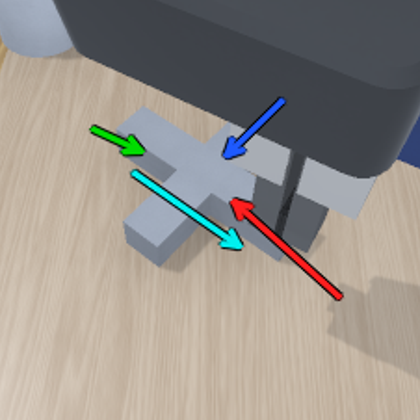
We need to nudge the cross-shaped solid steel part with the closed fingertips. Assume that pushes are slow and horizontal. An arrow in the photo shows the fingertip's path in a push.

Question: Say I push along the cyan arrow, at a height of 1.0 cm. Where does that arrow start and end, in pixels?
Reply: From (134, 173) to (239, 246)

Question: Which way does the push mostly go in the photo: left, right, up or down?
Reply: right

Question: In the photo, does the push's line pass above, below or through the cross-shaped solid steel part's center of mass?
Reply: Below it

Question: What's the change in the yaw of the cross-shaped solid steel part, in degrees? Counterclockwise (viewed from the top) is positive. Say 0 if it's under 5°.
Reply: 44
